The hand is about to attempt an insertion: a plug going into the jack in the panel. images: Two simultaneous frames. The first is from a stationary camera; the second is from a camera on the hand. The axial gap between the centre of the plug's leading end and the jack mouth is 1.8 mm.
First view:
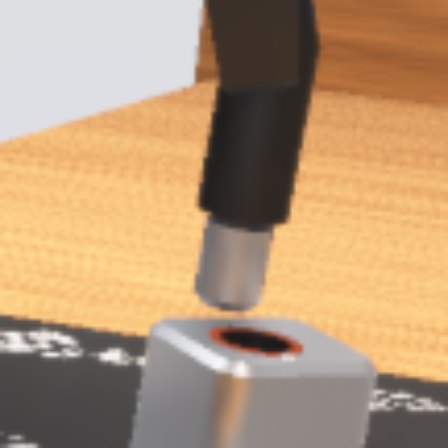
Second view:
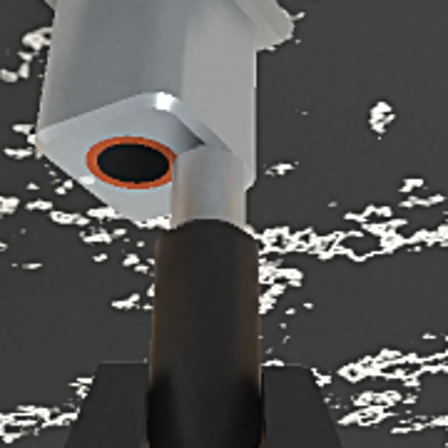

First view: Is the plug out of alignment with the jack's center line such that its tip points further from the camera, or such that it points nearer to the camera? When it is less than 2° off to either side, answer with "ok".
ok

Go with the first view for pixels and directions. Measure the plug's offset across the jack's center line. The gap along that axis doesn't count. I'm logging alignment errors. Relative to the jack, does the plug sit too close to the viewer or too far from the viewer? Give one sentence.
It sits too far from the viewer.

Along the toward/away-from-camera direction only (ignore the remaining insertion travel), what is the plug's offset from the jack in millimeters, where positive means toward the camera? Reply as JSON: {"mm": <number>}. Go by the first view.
{"mm": -10.6}

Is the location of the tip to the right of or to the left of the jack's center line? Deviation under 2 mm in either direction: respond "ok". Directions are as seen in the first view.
left

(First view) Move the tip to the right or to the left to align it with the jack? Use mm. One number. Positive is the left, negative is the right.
-5.2
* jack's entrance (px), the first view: x=255, y=341
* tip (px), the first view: x=225, y=305
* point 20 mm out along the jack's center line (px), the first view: x=279, y=205
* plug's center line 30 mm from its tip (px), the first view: x=261, y=105
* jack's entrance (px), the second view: x=133, y=163
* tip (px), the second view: x=208, y=159
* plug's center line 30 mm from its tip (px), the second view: x=205, y=362
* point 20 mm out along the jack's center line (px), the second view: x=121, y=287
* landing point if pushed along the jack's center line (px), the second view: x=208, y=148
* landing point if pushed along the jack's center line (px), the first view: x=223, y=317

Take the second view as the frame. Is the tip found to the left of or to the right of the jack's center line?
right
